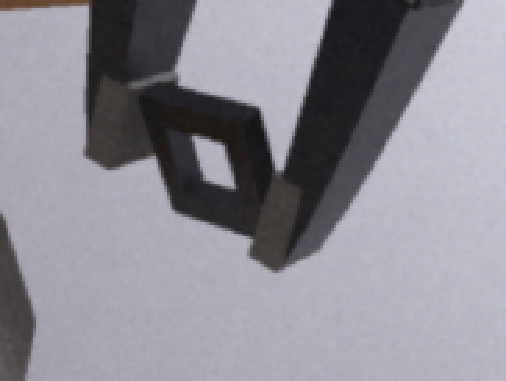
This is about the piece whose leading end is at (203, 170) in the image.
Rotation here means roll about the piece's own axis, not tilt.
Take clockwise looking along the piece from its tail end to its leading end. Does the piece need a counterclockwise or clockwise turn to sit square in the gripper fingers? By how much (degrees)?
Counterclockwise, 19°
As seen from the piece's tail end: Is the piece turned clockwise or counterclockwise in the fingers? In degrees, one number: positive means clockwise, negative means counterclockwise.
19
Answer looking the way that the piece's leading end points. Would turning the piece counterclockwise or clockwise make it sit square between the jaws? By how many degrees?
Counterclockwise, 19°
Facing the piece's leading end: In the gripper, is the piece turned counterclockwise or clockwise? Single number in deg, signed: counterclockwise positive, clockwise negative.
19
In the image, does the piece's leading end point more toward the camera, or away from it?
Toward
